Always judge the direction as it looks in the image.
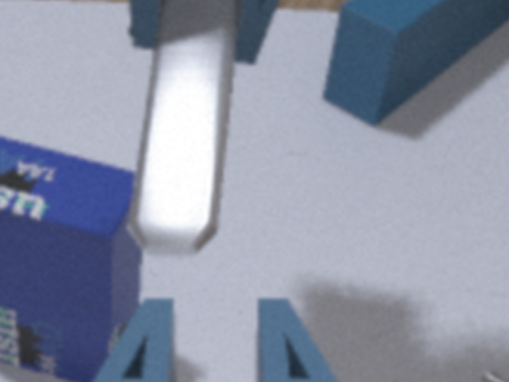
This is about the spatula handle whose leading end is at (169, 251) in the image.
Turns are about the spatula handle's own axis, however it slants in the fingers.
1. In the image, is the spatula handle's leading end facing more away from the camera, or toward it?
Toward
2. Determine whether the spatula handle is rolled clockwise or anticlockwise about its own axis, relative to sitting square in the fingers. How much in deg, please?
Anticlockwise, 14°
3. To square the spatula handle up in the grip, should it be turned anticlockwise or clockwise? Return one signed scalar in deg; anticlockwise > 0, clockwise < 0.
-14
